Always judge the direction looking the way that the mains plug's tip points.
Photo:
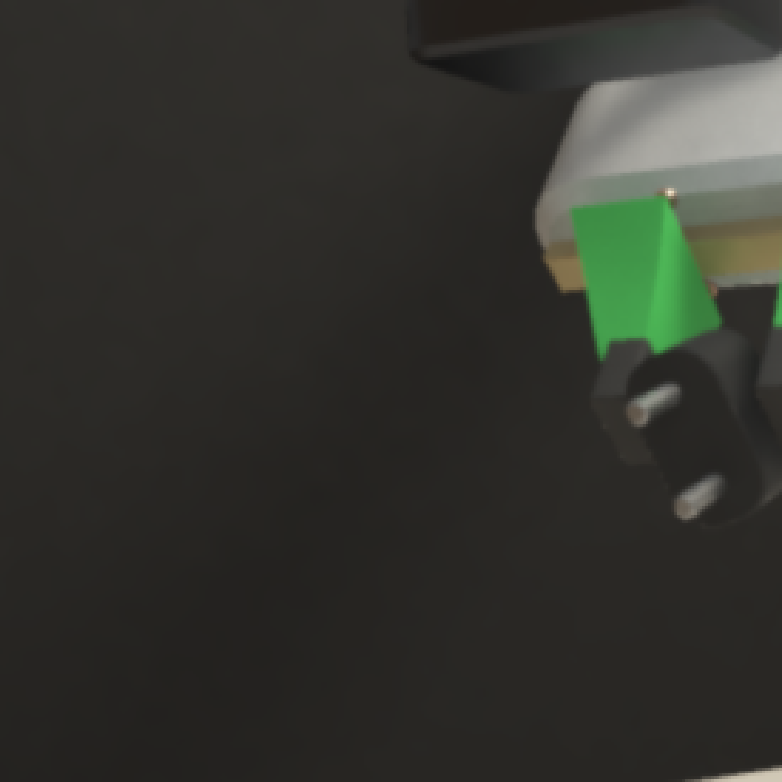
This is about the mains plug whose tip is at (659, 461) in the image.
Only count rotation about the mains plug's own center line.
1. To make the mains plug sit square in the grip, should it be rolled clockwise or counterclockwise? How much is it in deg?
Counterclockwise, 20°
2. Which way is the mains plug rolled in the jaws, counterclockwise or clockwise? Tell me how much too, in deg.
Clockwise, 20°
